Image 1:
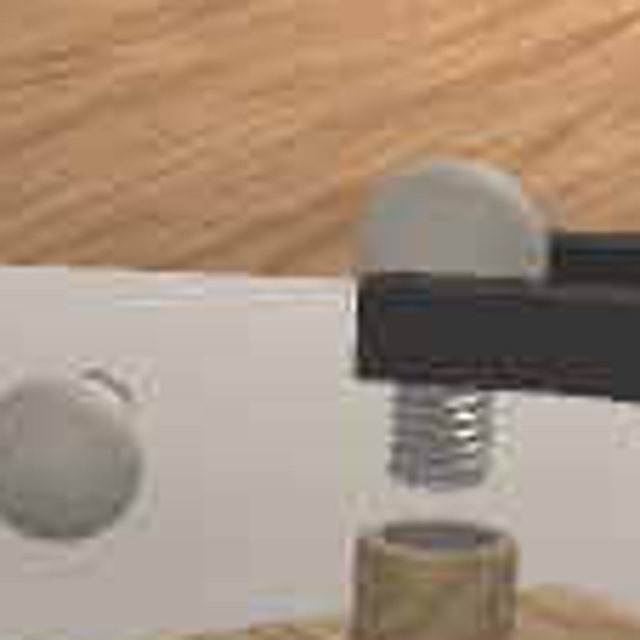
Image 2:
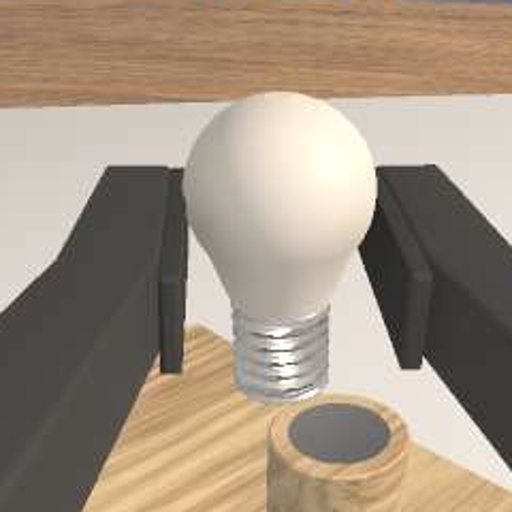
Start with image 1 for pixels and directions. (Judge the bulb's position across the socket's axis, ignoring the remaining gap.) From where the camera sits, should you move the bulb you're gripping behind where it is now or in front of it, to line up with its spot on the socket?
Behind
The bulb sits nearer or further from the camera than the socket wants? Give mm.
Nearer, 7.9 mm.
